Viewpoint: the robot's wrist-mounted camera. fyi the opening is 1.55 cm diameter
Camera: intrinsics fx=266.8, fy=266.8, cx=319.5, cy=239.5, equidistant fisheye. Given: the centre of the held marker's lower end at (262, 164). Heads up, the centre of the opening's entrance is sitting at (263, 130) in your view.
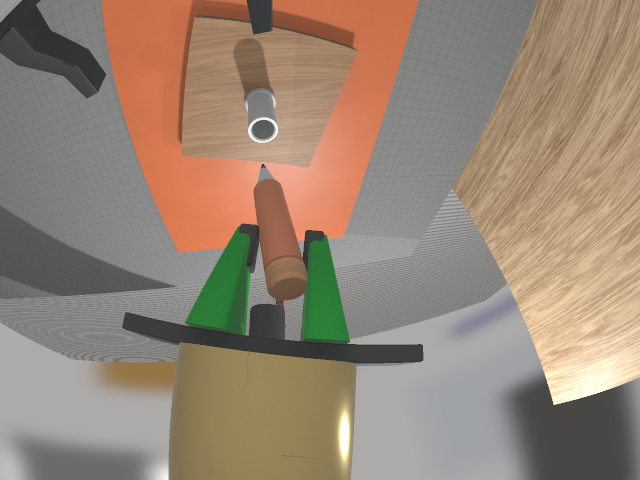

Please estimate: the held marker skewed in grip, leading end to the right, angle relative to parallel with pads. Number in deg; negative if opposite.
-16
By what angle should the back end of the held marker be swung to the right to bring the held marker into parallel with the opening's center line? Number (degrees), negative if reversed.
-2
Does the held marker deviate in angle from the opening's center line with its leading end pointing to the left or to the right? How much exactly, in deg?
2° left
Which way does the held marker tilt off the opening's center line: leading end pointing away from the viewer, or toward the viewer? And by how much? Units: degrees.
11° away
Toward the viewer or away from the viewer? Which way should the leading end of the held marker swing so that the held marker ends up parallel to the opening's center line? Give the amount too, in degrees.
11° toward
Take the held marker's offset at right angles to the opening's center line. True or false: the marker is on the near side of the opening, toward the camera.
False
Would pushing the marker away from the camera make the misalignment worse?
Yes
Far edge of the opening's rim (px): (263, 139)
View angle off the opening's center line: 31°
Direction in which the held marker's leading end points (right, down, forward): [-0.26, -0.67, 0.69]
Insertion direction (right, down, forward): [-0.21, -0.80, 0.56]
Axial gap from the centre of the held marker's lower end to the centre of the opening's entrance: 32.4 mm
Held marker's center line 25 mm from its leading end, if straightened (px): (265, 194)
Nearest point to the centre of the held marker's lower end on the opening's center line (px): (265, 158)
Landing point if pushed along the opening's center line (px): (260, 136)
